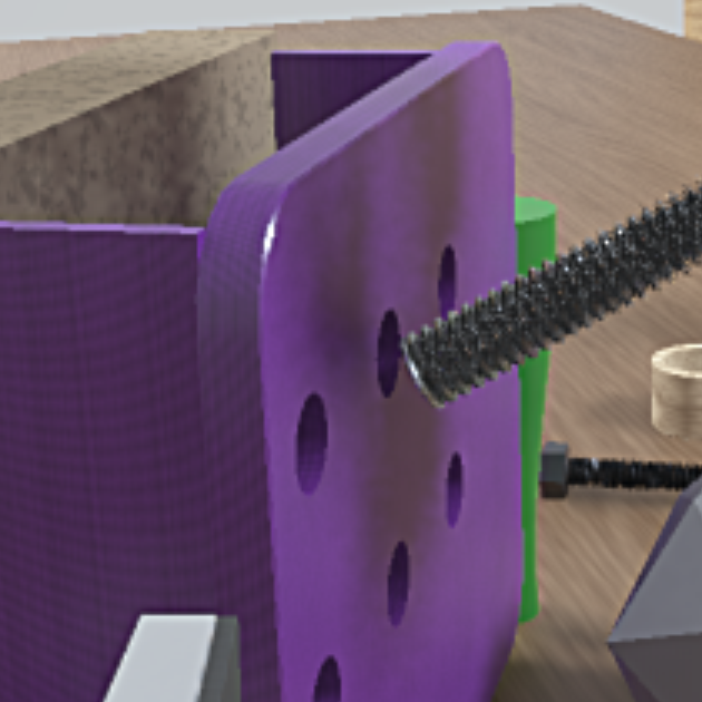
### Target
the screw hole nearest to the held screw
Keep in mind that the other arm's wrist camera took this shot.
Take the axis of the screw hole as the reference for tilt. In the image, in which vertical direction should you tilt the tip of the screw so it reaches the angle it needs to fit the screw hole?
Up
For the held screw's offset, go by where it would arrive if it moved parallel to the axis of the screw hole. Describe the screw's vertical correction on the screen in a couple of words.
Move it up
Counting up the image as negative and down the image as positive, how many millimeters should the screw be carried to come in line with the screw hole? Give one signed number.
-2.9 mm
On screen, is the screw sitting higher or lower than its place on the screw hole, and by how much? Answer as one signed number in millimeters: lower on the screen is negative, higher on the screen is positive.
-2.9 mm
